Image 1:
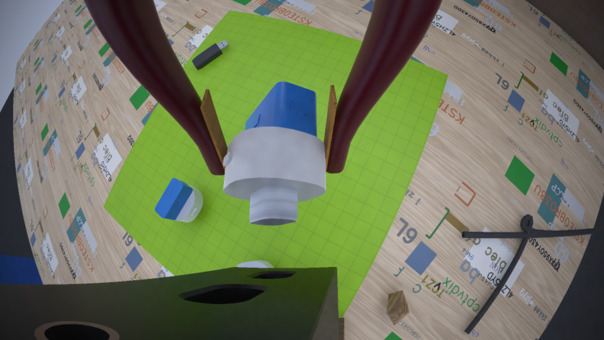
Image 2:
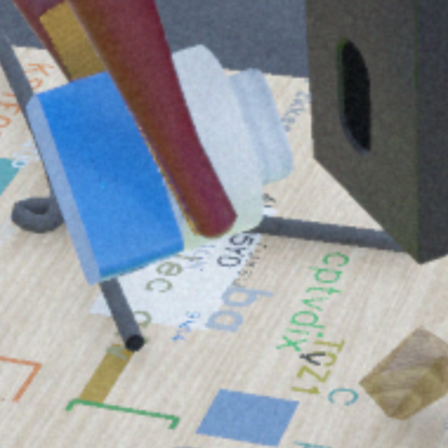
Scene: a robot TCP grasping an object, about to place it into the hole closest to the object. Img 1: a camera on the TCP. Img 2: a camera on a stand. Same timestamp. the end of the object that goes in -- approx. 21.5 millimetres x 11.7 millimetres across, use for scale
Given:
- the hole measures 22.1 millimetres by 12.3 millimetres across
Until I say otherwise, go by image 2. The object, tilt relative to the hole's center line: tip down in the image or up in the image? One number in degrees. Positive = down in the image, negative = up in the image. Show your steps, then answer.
Tip at [272, 122]
30 mm back along its center line: [126, 170]
If it were straight, that would be at [127, 166]
The difference has a component of 3.1 px down in the image
At about 5.42 px/mm, that's 3.1 / 5.42 = 0.6 mm
Its rear end leans asin(0.6 / 30) = 1° that way, so its tip points up in the image
Answer: -1
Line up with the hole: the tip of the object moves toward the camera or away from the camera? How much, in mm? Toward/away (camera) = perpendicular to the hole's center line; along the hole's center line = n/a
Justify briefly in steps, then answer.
Image 2: tip at [272, 122], hole at [353, 97]
Image 1: tip at [272, 222], hole at [273, 274]
Let g be the gap along the axis, d the offset away from image 2's camera, and s the offset downward in image 2
s ≈ 0.0 mm
In image 2 it looks 16.0 mm out along the axis: 0.92 g + 0.39 d = 16.0
In image 1 it looks 0.0 mm across the axis (right is positive): 0.95 d - 0.3 s = 0.0
Solving: g = 17.4 mm, d = 0.0 mm
Answer: 0.0 mm
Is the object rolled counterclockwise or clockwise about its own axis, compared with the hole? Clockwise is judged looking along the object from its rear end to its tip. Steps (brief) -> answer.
Across its tip, its midline runs from [254, 71] to [290, 173]
Matched to the hole, that would run from [267, 75] to [277, 167]
So it's rolled about 39° counterclockwise
Answer: Counterclockwise
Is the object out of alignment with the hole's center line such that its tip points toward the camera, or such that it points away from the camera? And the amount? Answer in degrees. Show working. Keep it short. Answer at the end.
If it were straight, the object would be seen about 69° from end-on
It's seen about 73° from end-on
Its rear end leans 73 - 69 = 4° away from the camera, so its tip points toward the camera
Answer: 4° toward
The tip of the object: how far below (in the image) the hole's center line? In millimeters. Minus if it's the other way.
0.0
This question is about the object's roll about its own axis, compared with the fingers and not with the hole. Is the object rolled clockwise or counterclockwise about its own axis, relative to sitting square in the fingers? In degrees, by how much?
29° counterclockwise
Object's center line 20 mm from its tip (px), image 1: [274, 165]
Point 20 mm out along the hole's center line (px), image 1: [271, 214]
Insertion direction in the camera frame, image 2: [0.91, -0.32, 0.27]
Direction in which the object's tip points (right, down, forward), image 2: [0.92, -0.33, 0.21]
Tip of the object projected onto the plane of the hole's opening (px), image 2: [353, 97]
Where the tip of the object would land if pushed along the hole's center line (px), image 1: [273, 274]
